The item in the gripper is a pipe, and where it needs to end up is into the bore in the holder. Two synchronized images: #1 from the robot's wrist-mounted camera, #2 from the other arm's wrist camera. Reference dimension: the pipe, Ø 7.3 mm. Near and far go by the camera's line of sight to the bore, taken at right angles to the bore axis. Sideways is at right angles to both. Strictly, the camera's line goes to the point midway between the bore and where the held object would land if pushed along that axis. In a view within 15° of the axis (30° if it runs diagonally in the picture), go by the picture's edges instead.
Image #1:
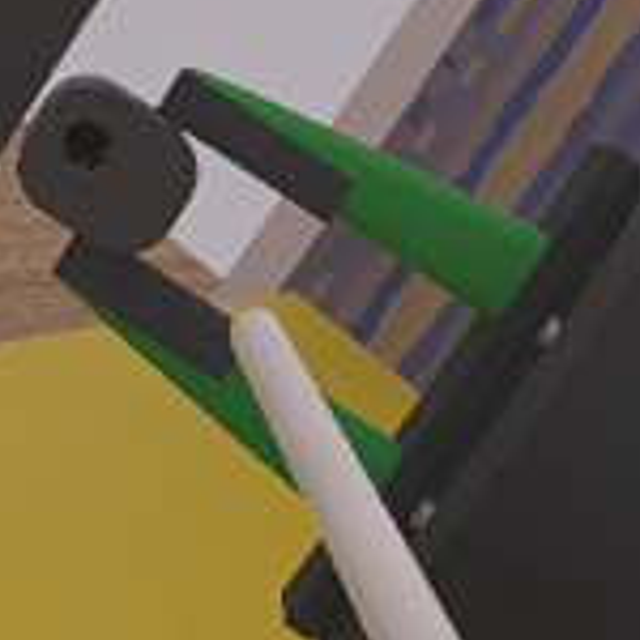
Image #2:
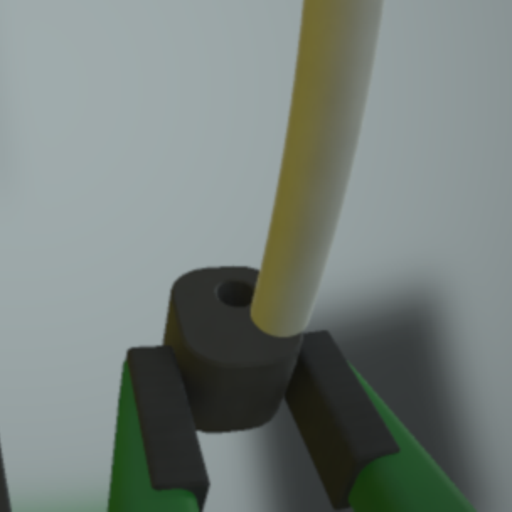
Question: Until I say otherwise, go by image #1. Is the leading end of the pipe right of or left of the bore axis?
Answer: Right
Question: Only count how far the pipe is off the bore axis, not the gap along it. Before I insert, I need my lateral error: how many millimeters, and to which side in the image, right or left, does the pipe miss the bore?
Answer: 23.3 mm, right
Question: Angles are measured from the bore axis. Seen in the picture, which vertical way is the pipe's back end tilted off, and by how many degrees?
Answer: Down, 5.4°
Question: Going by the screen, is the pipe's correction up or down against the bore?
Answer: The correction is up on the screen.
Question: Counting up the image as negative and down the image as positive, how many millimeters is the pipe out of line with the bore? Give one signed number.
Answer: +23.1 mm
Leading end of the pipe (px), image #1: (254, 333)
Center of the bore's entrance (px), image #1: (87, 146)
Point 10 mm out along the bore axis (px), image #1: (88, 154)
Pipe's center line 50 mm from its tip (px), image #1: (332, 481)
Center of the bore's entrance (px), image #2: (236, 292)
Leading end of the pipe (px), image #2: (280, 313)
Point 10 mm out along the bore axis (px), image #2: (246, 249)
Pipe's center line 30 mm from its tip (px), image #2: (330, 89)
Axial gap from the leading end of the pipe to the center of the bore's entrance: 24.4 mm
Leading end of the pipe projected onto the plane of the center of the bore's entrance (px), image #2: (241, 436)
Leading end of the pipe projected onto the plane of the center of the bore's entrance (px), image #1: (235, 295)
